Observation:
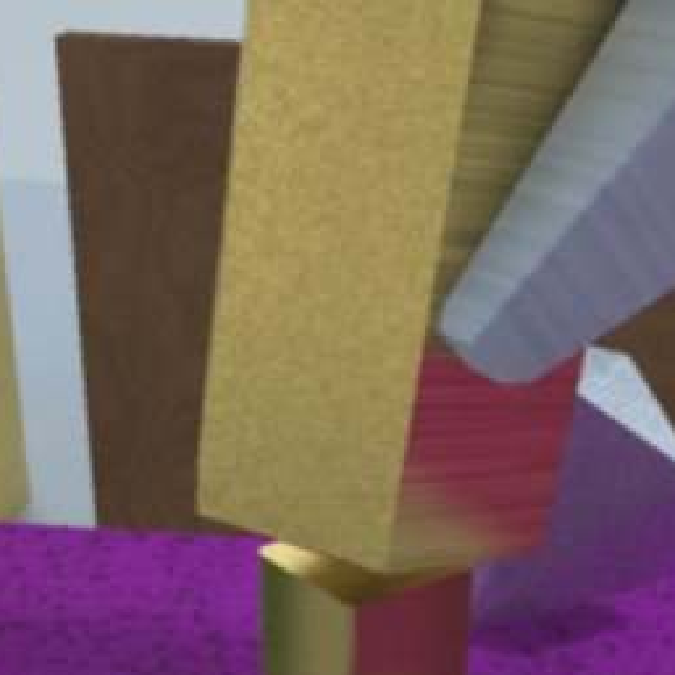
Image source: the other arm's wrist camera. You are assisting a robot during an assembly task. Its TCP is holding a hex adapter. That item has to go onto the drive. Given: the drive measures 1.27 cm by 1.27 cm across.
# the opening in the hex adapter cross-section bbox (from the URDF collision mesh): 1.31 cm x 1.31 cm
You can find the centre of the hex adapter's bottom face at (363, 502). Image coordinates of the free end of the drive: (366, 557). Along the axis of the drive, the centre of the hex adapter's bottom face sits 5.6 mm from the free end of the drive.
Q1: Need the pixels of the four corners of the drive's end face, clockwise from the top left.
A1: (254, 549), (377, 511), (478, 565), (352, 609)

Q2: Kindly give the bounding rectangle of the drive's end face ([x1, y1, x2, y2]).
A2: [254, 511, 478, 609]

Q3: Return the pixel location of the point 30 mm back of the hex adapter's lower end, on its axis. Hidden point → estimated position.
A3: (430, 86)

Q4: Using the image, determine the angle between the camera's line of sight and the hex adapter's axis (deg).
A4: 71.0°

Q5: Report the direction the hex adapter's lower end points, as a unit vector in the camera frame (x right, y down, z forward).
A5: [-0.17, 0.89, 0.42]

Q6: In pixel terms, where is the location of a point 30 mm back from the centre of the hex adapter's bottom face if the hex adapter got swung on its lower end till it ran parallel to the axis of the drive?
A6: (372, 83)

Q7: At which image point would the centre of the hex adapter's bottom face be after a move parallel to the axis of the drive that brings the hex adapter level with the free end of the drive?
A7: (362, 568)

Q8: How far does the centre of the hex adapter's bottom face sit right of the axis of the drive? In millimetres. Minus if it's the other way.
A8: -0.3

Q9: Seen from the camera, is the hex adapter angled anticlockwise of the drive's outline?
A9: No

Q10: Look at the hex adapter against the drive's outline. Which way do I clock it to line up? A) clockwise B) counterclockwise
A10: B

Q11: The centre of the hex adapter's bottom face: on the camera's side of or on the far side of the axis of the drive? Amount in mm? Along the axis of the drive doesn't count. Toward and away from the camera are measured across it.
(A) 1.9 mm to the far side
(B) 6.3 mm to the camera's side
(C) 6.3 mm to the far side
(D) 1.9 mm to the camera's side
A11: D

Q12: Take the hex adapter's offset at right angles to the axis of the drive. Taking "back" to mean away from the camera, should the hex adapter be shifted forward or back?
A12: back

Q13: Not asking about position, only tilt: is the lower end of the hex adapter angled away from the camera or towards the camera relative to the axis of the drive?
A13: towards
